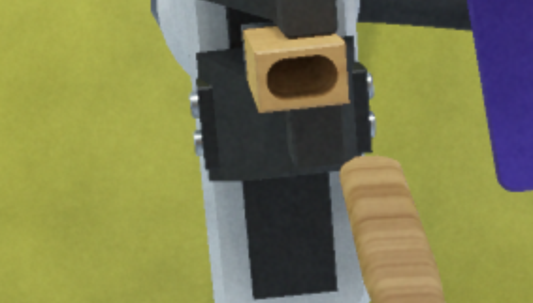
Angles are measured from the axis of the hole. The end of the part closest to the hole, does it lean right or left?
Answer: It leans right.
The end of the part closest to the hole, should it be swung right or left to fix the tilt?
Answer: It should be swung left.
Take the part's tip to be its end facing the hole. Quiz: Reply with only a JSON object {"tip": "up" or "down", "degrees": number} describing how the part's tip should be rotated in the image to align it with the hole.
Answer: {"tip": "down", "degrees": 7}
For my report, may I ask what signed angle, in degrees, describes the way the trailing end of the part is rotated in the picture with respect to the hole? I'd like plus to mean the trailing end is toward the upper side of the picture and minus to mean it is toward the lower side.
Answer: -7°
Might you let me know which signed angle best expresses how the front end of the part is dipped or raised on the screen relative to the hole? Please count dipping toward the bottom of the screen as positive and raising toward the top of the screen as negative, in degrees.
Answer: -7°
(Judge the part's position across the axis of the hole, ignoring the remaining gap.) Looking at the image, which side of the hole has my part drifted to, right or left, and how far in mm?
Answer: Right, 8.6 mm
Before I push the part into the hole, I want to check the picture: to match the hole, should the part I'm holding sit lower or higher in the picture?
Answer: higher
